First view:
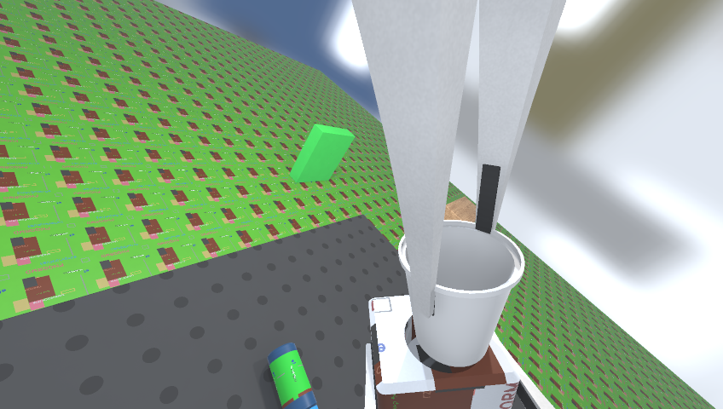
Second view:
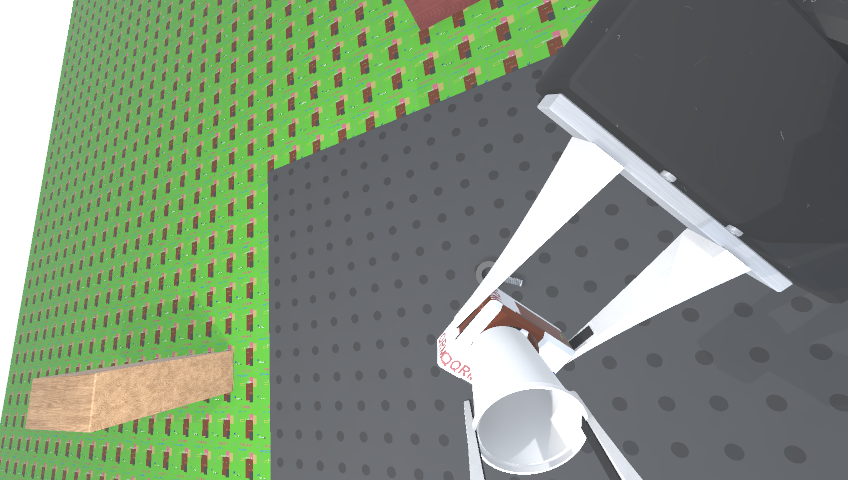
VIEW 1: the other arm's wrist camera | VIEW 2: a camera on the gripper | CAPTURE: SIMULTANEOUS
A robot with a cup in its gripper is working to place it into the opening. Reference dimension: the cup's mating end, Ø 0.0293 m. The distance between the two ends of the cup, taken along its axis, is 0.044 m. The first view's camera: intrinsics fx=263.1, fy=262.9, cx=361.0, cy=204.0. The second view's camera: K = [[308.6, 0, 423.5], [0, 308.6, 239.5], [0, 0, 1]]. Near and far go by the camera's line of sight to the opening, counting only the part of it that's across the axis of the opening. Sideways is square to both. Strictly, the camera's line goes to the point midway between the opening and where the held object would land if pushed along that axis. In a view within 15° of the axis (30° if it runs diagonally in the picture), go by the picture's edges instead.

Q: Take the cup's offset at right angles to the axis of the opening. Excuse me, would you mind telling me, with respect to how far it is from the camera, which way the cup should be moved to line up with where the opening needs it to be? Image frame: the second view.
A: Farther from the camera
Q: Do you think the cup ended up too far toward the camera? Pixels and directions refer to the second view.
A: Yes
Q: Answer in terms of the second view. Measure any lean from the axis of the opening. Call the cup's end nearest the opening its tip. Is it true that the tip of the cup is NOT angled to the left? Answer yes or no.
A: no
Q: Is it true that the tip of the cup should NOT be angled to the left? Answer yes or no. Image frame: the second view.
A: yes
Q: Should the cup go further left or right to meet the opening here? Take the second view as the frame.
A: right
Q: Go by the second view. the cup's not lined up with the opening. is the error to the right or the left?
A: to the left
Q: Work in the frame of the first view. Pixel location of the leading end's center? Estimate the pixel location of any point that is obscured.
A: (450, 332)
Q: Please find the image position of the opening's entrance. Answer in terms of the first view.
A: (441, 335)
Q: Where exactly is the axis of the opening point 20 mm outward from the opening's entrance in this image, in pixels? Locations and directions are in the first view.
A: (444, 300)
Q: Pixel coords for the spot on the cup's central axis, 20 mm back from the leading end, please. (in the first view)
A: (453, 298)
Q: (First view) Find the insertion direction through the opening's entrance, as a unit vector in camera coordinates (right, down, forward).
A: [0.07, 0.90, 0.43]
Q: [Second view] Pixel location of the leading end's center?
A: (500, 351)
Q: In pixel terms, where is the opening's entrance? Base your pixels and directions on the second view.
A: (506, 353)
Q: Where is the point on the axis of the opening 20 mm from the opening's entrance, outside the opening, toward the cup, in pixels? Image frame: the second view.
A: (517, 384)
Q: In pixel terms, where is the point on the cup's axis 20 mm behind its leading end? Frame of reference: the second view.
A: (511, 382)
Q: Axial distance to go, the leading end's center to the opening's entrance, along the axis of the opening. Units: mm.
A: 0.7 mm
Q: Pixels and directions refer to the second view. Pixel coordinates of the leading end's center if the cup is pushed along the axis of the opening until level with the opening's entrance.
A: (499, 350)
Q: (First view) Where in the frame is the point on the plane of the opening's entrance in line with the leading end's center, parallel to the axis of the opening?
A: (450, 333)
